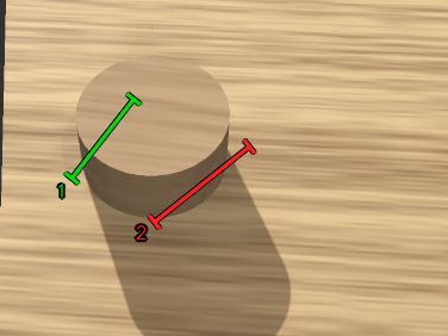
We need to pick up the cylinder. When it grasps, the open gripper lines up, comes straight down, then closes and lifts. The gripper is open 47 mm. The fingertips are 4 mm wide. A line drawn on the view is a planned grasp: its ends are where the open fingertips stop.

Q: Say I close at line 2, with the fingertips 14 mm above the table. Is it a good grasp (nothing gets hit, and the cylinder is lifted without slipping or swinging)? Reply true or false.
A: false
